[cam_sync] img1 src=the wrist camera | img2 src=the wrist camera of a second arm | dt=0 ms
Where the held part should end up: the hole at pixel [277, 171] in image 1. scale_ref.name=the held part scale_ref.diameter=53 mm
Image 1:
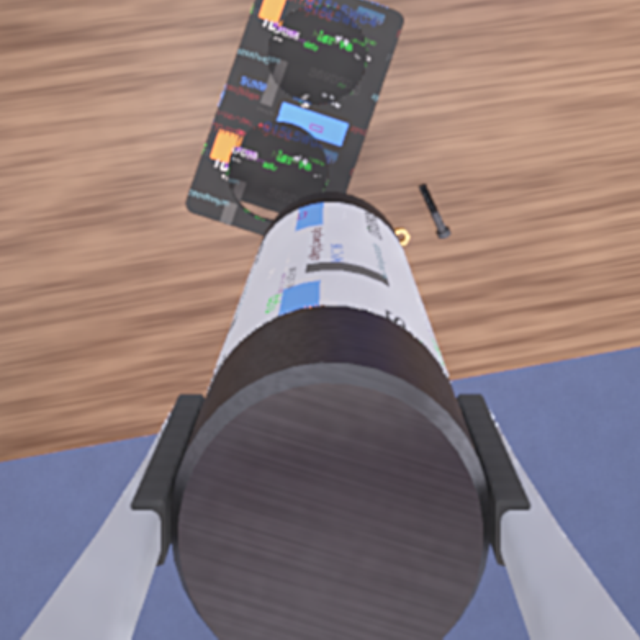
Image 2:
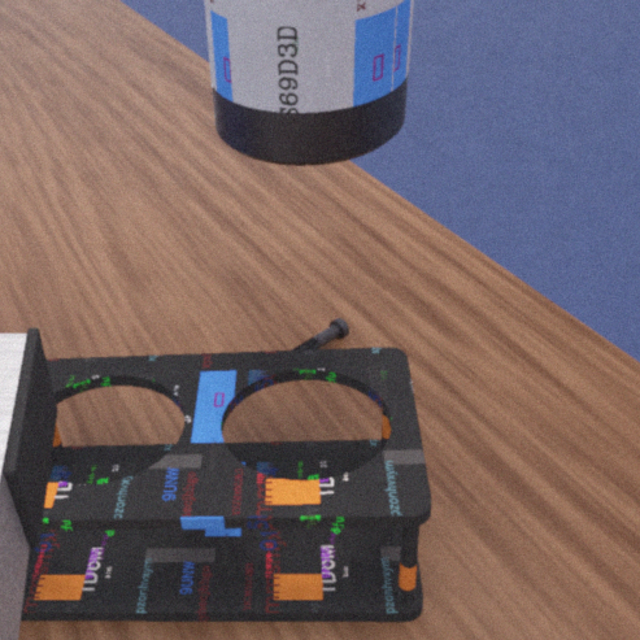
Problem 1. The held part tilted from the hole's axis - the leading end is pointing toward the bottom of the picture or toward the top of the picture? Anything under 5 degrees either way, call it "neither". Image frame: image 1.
neither

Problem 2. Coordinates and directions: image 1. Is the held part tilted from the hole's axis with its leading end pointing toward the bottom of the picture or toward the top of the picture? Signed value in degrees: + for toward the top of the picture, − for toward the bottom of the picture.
0

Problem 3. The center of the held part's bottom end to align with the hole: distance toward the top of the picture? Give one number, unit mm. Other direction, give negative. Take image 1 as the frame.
12.2

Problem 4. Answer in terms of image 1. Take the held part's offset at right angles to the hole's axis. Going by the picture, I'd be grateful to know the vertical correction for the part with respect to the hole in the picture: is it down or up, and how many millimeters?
Up, 12.2 mm

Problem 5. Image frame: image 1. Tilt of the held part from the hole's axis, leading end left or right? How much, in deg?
right, 4 degrees
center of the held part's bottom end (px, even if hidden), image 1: (330, 261)
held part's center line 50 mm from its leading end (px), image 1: (330, 341)
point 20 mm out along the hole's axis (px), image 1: (276, 181)
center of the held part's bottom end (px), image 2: (308, 124)
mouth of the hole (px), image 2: (305, 421)
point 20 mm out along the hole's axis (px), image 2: (303, 371)
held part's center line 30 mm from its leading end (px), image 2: (308, 15)
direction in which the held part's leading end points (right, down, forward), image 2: [0.08, 0.74, 0.67]
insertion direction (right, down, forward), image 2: [0.10, 0.78, 0.62]
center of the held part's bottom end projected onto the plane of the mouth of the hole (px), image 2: (316, 371)
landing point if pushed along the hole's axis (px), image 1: (320, 193)

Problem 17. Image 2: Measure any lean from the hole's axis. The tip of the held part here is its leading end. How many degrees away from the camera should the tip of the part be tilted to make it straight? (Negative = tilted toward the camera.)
-3°

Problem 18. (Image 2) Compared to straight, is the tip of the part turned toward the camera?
No
